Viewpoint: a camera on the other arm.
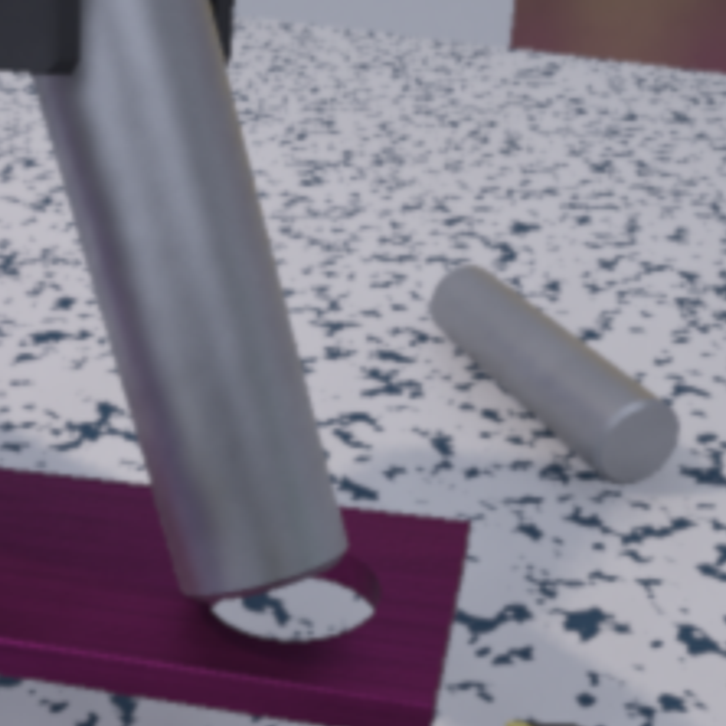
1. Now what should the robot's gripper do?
Tilt the gripped peg's top 15 degrees to the right and 21 degrees toward the viewer, pivoting on its tip. Move the gripped peg 4.0 mm to the right and 4.2 mm away from the viewer. Then slide it straight in.
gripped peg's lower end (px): [266, 575]
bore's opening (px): [293, 588]
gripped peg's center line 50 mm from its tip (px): [172, 231]
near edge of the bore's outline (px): [293, 639]
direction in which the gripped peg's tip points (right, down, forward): [0.27, 0.94, 0.22]
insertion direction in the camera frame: [0.02, 0.82, 0.57]
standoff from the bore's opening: 4.9 mm
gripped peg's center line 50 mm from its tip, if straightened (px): [265, 231]
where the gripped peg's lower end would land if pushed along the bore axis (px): [266, 603]
